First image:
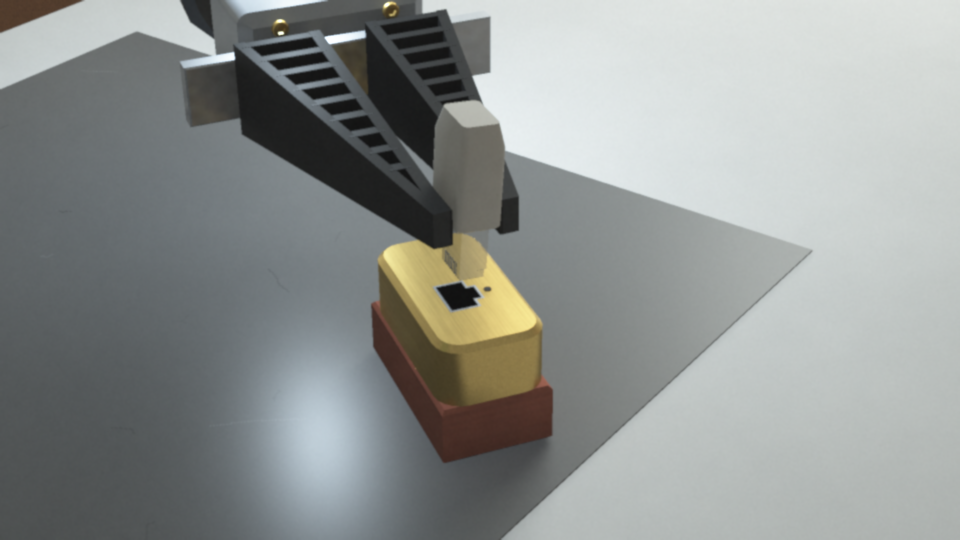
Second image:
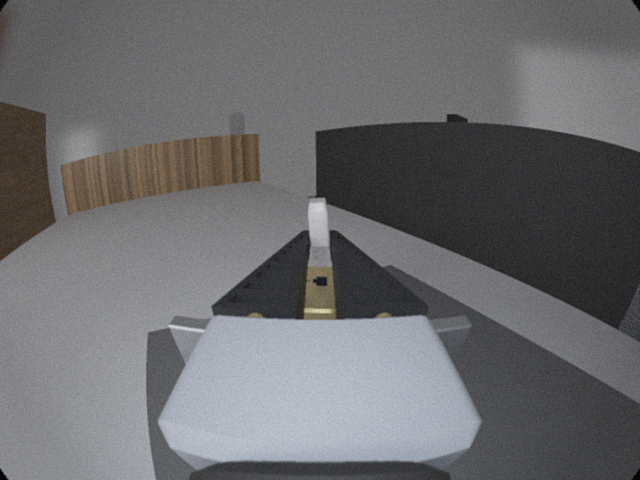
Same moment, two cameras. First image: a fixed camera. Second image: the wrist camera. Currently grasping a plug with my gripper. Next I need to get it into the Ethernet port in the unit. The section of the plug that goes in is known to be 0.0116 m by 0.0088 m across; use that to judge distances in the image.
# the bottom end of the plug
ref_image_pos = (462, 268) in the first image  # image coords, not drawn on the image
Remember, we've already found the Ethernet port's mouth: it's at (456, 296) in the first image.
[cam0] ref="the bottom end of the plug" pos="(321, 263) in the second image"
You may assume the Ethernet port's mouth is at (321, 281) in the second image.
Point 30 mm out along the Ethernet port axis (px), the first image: (454, 194)
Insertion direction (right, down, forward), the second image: [0.00, 0.94, 0.35]

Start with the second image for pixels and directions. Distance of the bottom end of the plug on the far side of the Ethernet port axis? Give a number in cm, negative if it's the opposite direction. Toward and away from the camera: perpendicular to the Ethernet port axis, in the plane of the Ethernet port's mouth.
0.47

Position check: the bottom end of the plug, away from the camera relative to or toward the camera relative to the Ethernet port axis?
Away

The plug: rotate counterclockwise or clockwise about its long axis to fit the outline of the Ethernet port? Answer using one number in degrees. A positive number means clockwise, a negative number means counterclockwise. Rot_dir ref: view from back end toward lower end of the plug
2

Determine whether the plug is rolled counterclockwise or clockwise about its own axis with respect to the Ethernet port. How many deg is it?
Counterclockwise, 2 degrees

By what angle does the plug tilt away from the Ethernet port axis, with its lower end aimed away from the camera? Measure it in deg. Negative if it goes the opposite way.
0
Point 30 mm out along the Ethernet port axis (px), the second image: (321, 239)
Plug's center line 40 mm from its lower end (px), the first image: (470, 123)
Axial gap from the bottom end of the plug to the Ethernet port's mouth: 1.12 cm

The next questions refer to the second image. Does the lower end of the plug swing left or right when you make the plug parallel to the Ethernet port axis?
Left
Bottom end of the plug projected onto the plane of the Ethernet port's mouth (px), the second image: (321, 277)
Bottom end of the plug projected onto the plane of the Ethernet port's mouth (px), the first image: (462, 305)

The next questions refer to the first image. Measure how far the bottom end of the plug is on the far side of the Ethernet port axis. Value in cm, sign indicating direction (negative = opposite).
-0.44

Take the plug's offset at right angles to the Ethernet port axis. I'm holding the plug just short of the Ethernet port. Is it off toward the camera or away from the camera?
It's off toward the camera.

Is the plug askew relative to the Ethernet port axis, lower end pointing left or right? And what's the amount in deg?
Left, 4 degrees

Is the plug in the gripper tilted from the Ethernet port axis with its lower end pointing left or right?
Left
